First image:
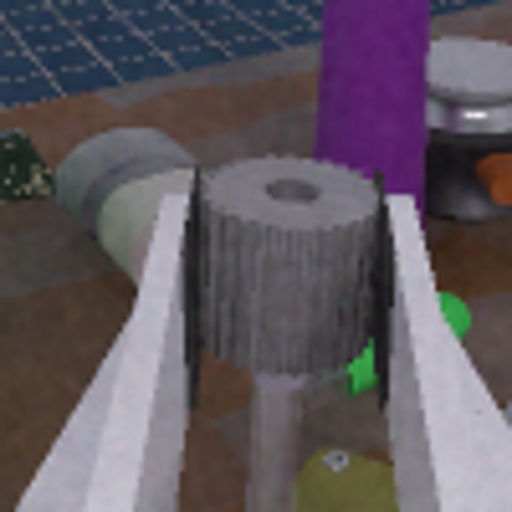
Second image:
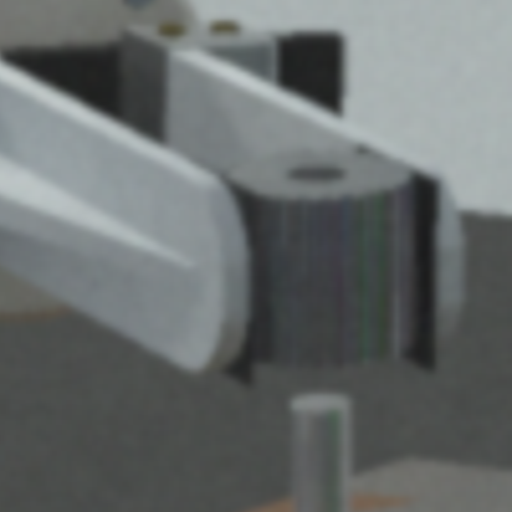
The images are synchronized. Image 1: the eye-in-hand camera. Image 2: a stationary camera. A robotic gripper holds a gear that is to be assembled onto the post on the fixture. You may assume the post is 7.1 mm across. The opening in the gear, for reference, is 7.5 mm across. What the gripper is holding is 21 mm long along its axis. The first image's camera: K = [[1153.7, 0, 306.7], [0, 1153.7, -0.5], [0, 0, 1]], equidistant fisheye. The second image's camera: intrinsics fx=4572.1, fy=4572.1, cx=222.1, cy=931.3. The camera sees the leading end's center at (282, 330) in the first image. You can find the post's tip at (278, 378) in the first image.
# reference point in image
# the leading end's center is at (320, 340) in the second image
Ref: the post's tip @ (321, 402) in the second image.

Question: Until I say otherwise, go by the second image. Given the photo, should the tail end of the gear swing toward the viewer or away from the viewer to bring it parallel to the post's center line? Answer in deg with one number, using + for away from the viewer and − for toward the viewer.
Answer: 0
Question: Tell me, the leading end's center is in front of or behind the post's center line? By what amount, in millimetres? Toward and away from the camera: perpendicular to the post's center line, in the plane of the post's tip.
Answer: 0.1 mm behind
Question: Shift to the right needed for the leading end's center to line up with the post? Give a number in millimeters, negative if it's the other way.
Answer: 0.0
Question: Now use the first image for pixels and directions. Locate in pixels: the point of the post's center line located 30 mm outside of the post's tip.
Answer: (292, 184)
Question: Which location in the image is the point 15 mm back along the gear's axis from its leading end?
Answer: (289, 233)
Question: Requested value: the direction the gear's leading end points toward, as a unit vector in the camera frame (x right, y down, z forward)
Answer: [-0.07, 0.97, 0.25]
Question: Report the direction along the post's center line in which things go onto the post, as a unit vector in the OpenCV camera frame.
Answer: [-0.07, 0.97, 0.25]
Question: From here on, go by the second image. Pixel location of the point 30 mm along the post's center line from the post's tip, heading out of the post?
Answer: (317, 166)
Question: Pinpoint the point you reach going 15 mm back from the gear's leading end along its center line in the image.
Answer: (317, 222)
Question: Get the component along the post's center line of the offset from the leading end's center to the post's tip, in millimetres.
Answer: 8.0
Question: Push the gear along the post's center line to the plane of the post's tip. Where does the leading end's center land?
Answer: (321, 402)
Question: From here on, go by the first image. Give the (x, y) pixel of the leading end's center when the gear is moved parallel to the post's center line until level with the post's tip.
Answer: (278, 378)
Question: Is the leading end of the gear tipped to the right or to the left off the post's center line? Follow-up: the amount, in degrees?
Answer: 0°
